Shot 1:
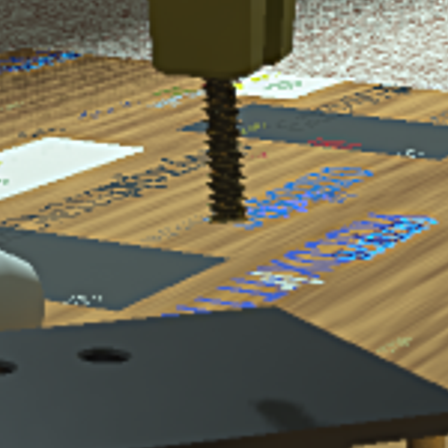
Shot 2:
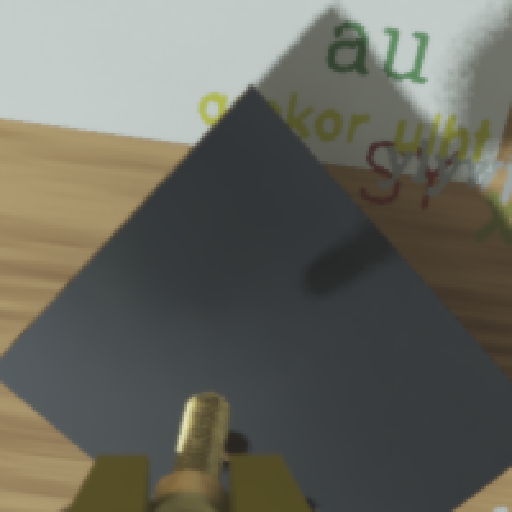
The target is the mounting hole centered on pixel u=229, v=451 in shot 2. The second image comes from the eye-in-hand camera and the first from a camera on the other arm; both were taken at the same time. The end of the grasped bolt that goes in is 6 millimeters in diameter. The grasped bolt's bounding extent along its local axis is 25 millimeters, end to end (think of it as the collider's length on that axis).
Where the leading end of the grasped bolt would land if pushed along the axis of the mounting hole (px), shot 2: (206, 357)
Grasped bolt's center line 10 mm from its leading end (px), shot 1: (223, 149)
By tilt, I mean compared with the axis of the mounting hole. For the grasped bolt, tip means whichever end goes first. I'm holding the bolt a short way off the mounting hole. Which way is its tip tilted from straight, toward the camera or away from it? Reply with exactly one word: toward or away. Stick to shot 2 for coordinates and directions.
toward
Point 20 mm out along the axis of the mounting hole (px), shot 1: (108, 216)
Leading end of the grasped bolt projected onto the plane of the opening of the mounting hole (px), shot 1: (223, 362)
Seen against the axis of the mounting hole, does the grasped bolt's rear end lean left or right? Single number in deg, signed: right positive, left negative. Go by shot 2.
-7
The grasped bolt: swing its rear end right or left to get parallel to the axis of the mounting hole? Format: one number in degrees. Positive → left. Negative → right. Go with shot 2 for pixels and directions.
-7
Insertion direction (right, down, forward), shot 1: [-0.03, 0.99, 0.15]
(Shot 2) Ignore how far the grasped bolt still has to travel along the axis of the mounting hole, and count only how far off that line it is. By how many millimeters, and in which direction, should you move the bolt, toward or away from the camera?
16 mm away from the camera
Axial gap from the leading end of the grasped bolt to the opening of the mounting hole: 2.0 cm
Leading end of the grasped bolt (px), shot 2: (209, 410)
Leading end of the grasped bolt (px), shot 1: (228, 221)
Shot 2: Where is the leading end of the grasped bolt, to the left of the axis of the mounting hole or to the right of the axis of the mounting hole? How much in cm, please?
0.3 cm left
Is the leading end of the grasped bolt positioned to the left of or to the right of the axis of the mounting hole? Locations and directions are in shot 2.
Left
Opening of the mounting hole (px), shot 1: (104, 355)
